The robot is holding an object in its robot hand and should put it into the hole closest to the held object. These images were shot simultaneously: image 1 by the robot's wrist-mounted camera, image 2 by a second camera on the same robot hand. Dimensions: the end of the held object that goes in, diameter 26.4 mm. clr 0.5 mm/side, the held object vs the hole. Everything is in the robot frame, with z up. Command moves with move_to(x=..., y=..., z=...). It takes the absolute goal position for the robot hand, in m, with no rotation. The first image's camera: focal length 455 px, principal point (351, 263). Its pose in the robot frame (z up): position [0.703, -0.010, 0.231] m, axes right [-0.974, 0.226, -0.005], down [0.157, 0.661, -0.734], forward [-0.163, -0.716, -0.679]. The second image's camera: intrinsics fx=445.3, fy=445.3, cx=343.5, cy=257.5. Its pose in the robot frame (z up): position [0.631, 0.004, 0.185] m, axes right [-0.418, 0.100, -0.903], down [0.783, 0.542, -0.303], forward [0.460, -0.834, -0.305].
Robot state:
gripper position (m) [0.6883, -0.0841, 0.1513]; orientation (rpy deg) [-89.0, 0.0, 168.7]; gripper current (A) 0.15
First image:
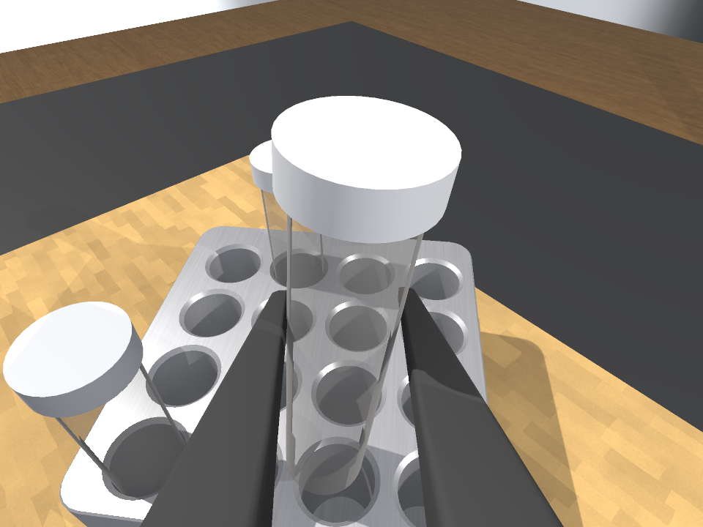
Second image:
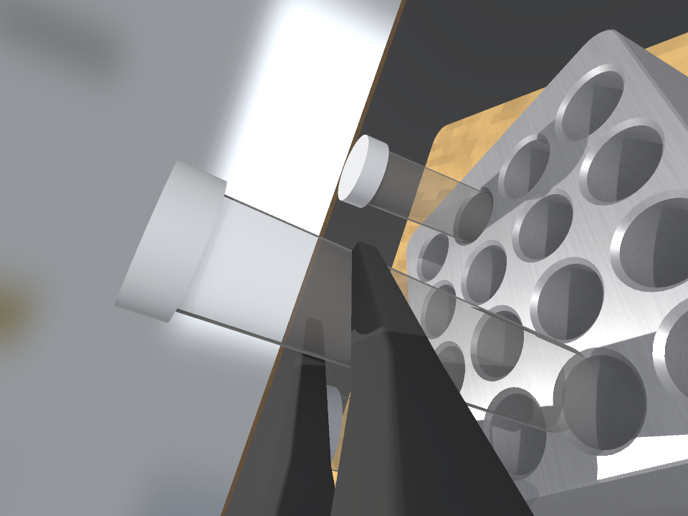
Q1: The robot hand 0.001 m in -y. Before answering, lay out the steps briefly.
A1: Now at [0.6883, -0.0841, 0.1513]
Move by [0.0000, -0.0010, 0.0000]
x: 0.6883 + 0.0000 = 0.6883
y: -0.0841 - 0.0010 = -0.0851
z: 0.1513 + 0.0000 = 0.1513
Final answer: move_to(x=0.6883, y=-0.0851, z=0.1513)
